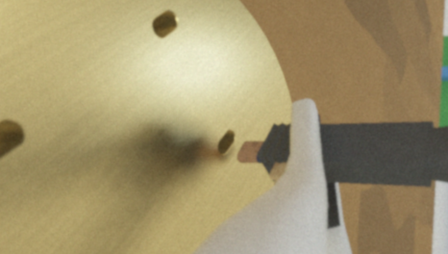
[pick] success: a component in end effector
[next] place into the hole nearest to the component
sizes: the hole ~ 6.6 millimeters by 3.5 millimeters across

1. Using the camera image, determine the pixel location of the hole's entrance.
(227, 142)
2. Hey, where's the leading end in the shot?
(243, 151)
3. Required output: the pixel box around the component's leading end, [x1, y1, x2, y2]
[236, 140, 249, 162]
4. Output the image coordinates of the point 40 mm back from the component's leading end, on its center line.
(418, 153)
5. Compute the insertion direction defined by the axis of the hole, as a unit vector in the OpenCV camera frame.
[-0.91, 0.01, 0.41]
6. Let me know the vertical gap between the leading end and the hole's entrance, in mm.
2.2 mm
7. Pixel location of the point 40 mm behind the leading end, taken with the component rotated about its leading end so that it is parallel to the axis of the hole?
(418, 154)
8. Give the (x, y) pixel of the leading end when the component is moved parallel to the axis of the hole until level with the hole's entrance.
(235, 151)
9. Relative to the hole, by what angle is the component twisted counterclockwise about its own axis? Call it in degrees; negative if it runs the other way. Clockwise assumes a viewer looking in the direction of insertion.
+7
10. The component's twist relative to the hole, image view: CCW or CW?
CCW
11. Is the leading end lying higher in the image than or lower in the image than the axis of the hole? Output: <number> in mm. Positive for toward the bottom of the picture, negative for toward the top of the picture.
+2.1
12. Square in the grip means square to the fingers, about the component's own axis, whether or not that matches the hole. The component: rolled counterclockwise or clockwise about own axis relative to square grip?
Counterclockwise
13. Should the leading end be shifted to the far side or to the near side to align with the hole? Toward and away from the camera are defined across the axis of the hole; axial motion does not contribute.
Near side
